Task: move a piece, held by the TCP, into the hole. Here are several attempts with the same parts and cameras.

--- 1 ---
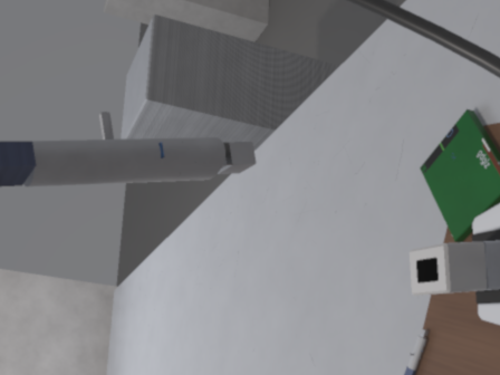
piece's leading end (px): [246, 157]
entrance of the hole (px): [427, 270]
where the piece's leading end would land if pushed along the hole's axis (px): [429, 157]

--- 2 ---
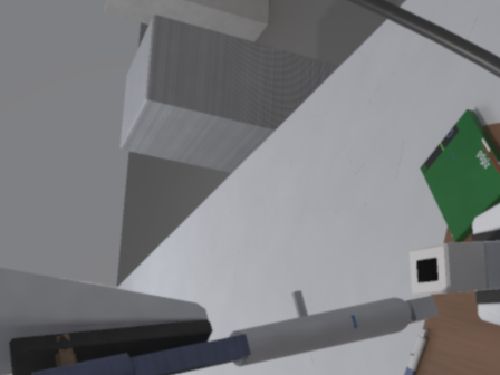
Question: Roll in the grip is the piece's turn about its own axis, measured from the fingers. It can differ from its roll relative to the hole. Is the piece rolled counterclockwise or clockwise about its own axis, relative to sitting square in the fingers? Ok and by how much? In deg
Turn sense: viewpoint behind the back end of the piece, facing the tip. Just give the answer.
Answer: 20° clockwise
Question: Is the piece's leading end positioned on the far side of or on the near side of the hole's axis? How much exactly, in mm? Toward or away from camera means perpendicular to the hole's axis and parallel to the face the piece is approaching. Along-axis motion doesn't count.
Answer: 3 mm to the near side
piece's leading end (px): [426, 308]
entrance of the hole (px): [427, 270]
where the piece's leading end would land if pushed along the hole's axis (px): [443, 307]

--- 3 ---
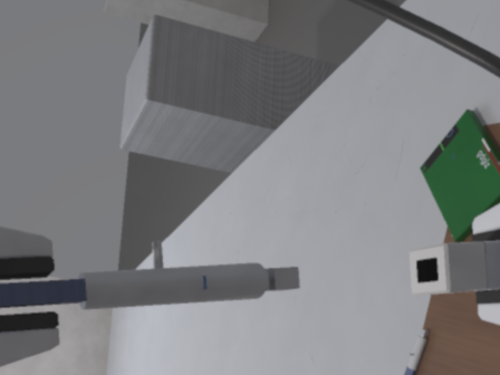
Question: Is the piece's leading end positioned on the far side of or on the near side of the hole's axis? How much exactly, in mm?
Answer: 0 mm
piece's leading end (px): [292, 278]
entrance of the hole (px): [427, 270]
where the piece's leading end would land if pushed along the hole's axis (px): [427, 270]
